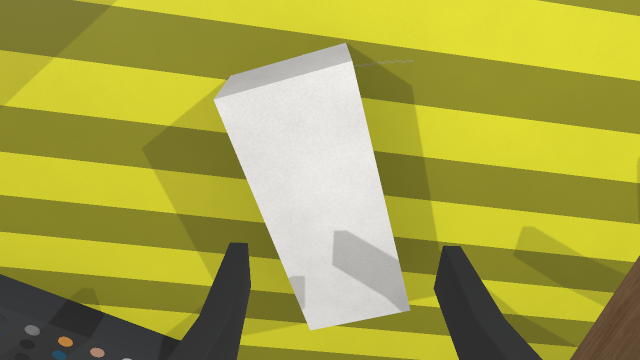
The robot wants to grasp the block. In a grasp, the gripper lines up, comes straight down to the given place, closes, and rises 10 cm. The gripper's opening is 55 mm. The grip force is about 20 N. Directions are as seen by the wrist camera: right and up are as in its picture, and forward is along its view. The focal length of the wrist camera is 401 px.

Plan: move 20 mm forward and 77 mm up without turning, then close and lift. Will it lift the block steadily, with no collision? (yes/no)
no
